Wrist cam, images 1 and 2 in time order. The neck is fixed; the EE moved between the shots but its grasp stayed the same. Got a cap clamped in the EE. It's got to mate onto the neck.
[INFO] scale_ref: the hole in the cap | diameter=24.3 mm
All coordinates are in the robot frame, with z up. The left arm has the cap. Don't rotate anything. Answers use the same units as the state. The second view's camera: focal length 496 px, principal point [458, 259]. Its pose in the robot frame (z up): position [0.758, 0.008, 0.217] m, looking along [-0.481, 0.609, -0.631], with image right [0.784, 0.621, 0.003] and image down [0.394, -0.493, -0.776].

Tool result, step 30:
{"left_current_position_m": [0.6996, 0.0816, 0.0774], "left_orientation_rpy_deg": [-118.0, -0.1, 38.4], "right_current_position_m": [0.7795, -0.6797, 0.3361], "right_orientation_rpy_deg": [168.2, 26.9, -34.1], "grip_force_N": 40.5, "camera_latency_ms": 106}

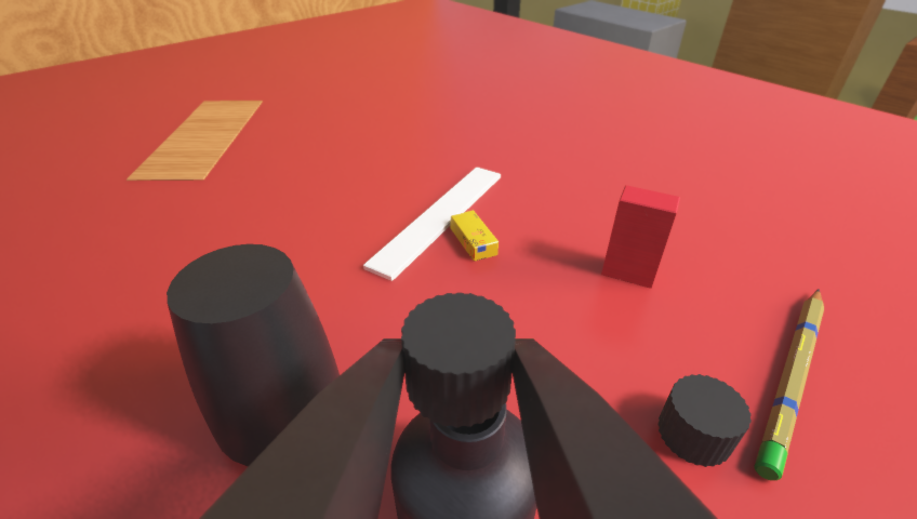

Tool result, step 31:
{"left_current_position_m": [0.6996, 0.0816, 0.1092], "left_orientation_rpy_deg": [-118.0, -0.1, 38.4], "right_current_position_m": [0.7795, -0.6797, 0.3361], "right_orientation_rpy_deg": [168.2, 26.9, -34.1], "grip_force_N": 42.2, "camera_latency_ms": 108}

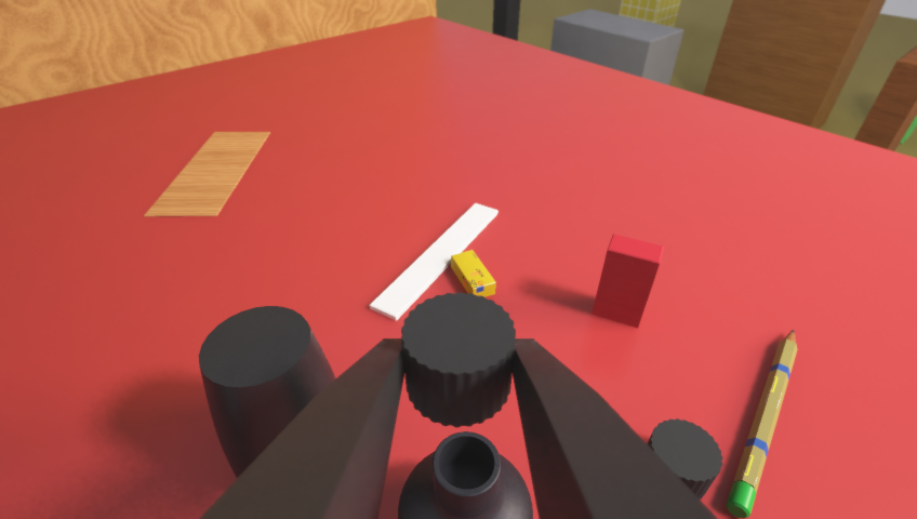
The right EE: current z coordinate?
0.3361
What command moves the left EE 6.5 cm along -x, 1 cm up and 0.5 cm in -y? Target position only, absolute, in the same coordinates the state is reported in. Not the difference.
[0.6346, 0.0766, 0.1192]
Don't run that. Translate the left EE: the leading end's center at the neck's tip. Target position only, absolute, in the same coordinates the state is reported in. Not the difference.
[0.7012, 0.0842, 0.0649]
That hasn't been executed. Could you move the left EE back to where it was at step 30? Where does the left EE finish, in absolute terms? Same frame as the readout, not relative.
[0.6996, 0.0816, 0.0774]
